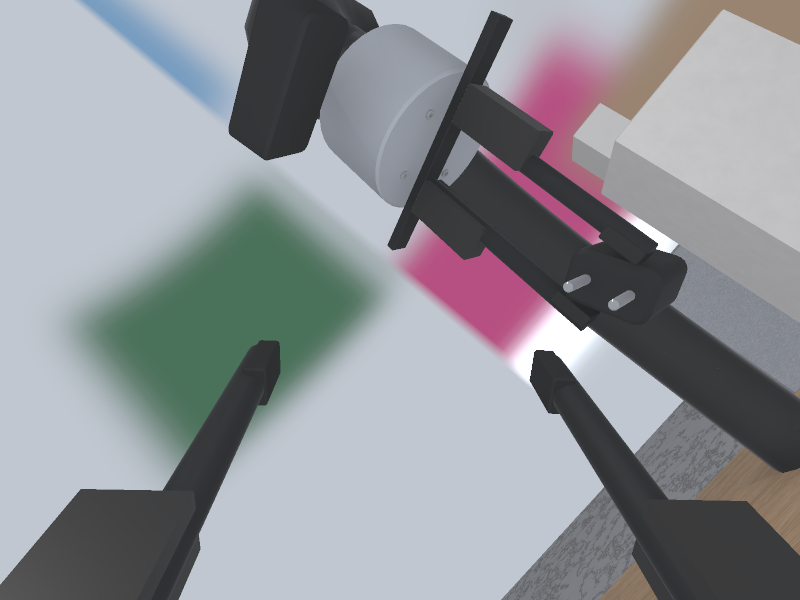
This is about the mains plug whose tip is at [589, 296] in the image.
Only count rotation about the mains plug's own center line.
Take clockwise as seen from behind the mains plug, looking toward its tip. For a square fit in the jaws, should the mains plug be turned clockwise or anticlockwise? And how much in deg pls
20 deg anticlockwise
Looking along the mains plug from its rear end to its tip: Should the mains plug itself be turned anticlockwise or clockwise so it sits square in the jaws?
Anticlockwise
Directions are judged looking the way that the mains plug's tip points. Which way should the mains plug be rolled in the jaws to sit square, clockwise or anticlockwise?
Anticlockwise
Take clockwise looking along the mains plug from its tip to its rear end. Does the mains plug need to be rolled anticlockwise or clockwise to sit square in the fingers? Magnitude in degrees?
20 deg clockwise
